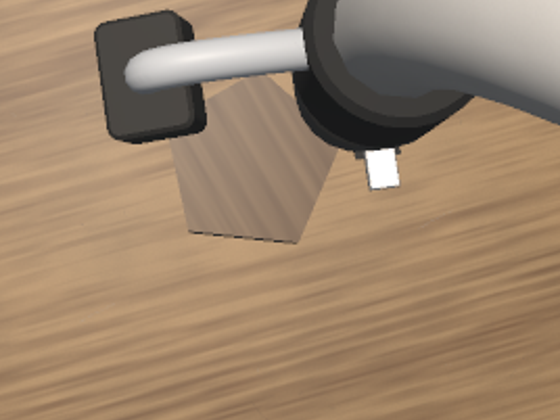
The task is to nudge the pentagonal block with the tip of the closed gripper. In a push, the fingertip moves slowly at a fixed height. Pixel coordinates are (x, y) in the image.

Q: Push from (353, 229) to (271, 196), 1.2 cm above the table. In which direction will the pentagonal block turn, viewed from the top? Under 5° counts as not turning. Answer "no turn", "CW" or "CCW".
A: CW
